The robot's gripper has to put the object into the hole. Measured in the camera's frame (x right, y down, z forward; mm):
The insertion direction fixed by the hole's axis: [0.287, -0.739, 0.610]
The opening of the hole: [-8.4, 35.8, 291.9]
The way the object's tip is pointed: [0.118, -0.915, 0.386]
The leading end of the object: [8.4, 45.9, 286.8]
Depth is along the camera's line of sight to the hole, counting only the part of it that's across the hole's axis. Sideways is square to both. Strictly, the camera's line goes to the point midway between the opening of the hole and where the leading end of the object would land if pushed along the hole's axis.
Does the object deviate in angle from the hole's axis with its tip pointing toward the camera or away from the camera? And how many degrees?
15° toward
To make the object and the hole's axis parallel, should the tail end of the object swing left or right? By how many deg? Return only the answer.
12° left
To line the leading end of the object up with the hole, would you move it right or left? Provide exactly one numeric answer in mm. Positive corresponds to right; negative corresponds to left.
-19.4
